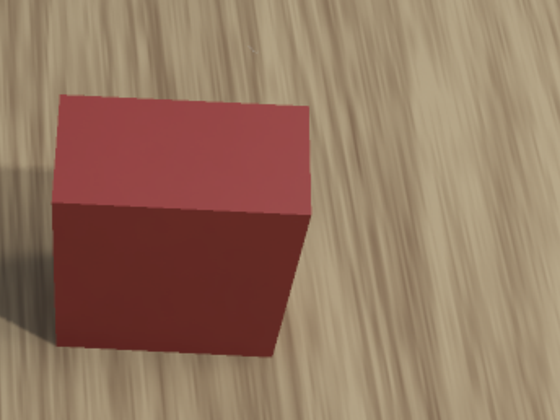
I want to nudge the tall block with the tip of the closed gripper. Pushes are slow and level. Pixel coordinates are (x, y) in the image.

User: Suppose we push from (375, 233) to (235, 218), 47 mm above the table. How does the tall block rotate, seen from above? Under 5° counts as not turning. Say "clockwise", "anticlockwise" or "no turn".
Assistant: no turn
